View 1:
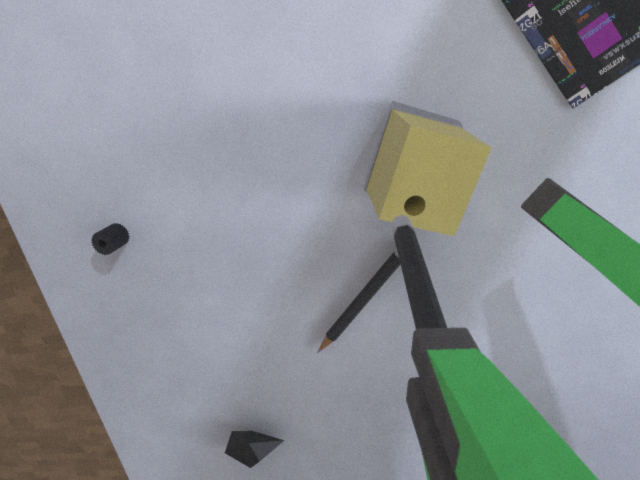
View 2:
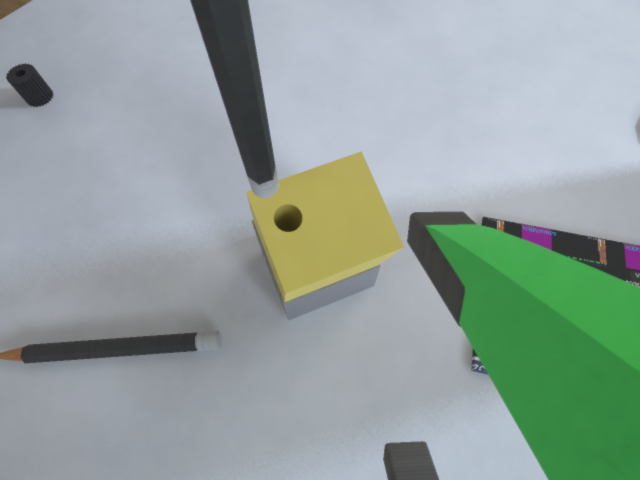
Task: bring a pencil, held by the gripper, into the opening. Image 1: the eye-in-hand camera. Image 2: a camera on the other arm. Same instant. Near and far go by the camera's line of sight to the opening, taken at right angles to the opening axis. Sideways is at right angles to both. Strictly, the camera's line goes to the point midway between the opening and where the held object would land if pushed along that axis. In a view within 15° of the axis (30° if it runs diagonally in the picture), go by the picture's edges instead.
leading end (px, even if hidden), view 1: x=401, y=223
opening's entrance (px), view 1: x=414, y=205
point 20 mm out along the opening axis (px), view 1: x=424, y=220
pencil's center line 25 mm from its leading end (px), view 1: x=407, y=246
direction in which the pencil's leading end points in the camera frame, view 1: [0.04, -0.43, 0.90]
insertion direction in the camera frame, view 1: [-0.05, -0.43, 0.90]
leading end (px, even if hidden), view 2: x=265, y=186
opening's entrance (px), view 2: x=288, y=218
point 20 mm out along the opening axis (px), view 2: x=288, y=202
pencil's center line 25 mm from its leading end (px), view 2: x=256, y=151
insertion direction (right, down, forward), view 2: [-0.07, 0.21, 0.98]
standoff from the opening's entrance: 16.6 mm
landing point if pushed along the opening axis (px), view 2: x=266, y=200
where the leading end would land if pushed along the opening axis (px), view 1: x=394, y=211
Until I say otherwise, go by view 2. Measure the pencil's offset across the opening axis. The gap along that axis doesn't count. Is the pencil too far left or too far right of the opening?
left
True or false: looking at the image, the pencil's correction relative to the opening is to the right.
True
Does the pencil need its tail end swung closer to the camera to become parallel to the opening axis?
yes
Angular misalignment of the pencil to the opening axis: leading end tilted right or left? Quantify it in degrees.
3° right
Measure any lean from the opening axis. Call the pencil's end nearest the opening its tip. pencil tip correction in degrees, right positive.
-3
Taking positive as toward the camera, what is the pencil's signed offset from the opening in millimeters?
-7.2 mm
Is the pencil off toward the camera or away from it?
away
